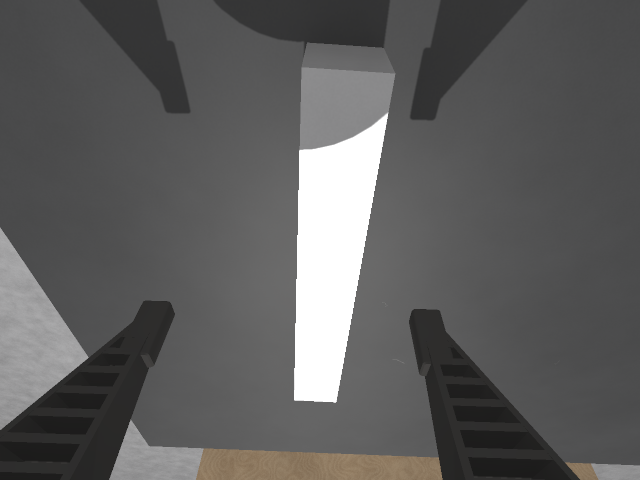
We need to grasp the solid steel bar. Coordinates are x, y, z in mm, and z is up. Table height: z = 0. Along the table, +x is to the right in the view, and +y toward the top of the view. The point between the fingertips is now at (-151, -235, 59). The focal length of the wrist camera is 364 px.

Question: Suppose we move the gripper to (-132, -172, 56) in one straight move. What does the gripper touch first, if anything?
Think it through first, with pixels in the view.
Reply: Path of the gripper's tip: (291, 311) to (358, 135)
Height above the table: 59 mm to 56 mm
Nothing is in the way.
Answer: Nothing
